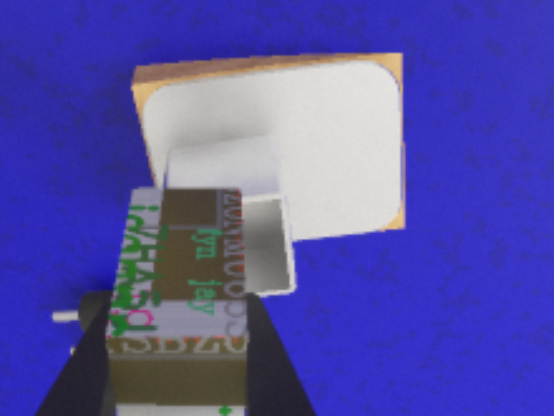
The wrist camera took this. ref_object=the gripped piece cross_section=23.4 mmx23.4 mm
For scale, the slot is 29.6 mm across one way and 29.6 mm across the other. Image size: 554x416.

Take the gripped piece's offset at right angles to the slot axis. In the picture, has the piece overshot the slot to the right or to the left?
It has overshot to the left.
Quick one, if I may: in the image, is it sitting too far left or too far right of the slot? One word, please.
left
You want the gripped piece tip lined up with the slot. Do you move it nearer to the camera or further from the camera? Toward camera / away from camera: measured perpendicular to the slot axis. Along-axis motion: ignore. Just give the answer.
Further
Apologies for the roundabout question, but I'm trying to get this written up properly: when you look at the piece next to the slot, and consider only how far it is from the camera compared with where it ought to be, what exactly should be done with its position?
Move it farther from the camera
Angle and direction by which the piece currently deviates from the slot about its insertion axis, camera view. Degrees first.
9° clockwise
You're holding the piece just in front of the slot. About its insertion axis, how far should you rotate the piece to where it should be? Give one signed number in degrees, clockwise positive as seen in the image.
-9°
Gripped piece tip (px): x=188, y=232
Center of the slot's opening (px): x=230, y=252
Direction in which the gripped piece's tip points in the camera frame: [0.00, -0.66, 0.75]
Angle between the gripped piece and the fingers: 0 degrees
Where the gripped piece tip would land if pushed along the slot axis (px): x=191, y=186
